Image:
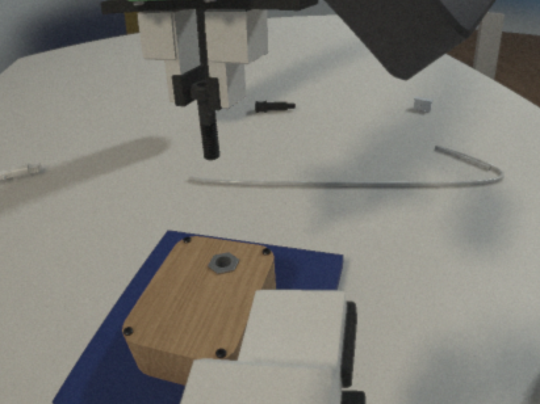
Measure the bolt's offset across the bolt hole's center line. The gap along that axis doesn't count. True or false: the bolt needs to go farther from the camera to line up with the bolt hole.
False

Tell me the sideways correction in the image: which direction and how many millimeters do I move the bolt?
Left, 1.8 mm

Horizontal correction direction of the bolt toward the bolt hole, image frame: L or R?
L

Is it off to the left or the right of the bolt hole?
right
